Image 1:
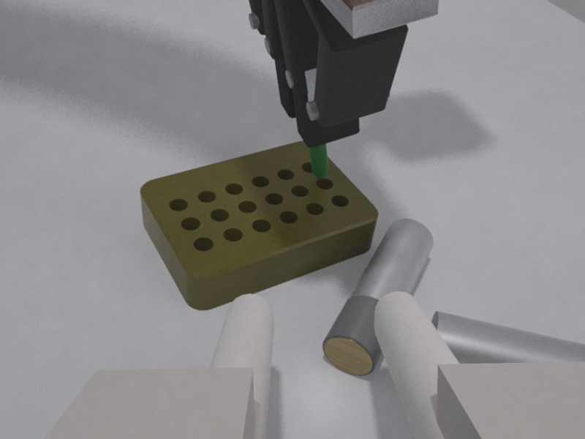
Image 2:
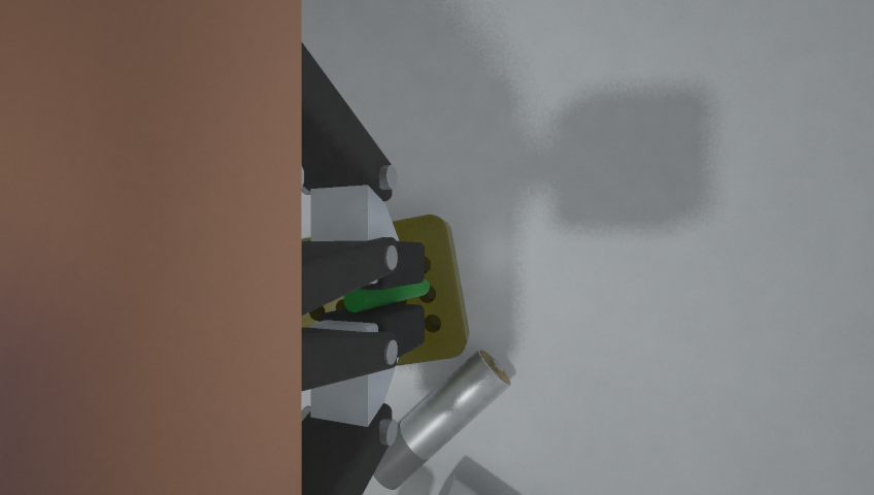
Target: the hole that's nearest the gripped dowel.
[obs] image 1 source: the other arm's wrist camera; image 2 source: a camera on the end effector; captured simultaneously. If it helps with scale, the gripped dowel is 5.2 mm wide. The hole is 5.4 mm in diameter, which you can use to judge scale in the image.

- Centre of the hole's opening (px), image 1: [324, 183]
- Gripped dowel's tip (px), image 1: [320, 175]
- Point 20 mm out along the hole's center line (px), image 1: [332, 130]
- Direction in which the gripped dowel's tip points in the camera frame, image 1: [0.10, 0.69, 0.71]
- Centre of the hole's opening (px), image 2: [427, 294]
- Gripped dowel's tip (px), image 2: [424, 286]
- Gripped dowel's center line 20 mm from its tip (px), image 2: [394, 291]
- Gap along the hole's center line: 1.4 mm
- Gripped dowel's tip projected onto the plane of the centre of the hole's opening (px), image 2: [425, 285]
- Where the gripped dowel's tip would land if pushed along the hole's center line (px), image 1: [320, 179]

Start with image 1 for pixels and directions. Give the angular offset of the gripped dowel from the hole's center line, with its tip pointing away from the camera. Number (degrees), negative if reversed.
5

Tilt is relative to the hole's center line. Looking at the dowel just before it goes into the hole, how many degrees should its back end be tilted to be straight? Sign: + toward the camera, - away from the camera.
-5°

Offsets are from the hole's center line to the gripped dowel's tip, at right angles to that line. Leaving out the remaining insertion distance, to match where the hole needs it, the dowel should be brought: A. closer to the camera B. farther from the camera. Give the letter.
A

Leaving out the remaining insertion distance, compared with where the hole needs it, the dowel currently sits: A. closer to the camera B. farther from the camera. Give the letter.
B

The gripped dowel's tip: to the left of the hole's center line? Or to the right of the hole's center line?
Left

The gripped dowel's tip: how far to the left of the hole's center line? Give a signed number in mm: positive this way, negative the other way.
1.6

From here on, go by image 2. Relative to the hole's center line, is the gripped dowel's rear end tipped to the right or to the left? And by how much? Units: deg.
Left, 12°

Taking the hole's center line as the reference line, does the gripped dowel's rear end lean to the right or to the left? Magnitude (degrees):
Left, 12°
